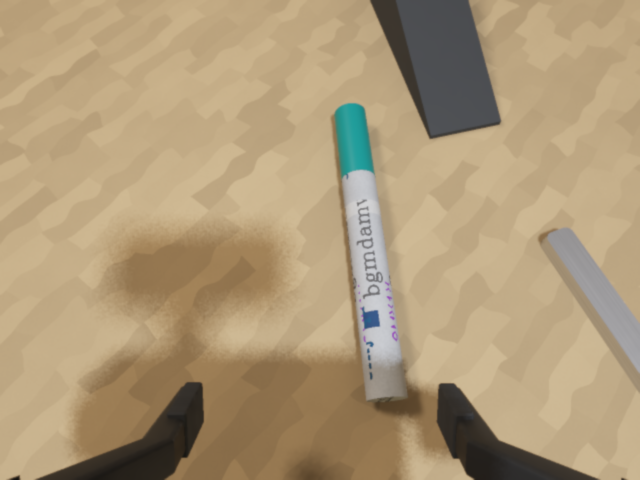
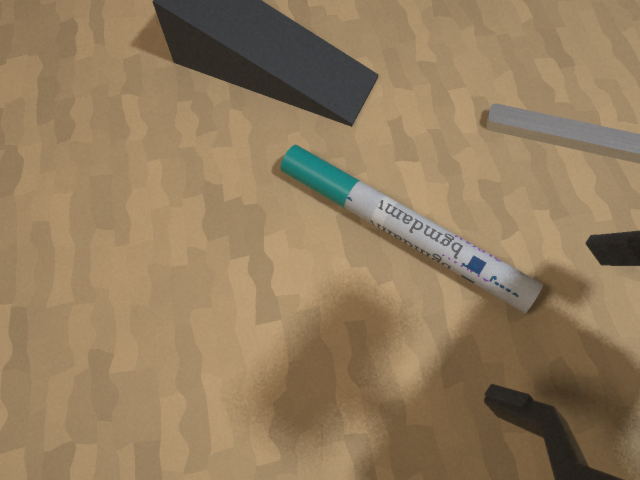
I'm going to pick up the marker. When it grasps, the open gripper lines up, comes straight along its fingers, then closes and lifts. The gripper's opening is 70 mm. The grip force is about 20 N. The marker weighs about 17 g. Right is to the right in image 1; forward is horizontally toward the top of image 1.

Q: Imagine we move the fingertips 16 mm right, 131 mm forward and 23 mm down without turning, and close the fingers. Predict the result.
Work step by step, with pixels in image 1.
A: Open fingertips: (280, 111) and (430, 111)
Their height above the table: 26 mm
Way in: clear.
Between the pads: nothing. They close 9 mm short of it.
Answer: The fingers miss it, and close on air.

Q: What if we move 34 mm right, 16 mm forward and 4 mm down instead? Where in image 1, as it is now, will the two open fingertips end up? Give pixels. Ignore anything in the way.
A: (317, 350) and (534, 351)

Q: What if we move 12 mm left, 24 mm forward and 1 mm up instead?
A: (173, 321) and (392, 322)
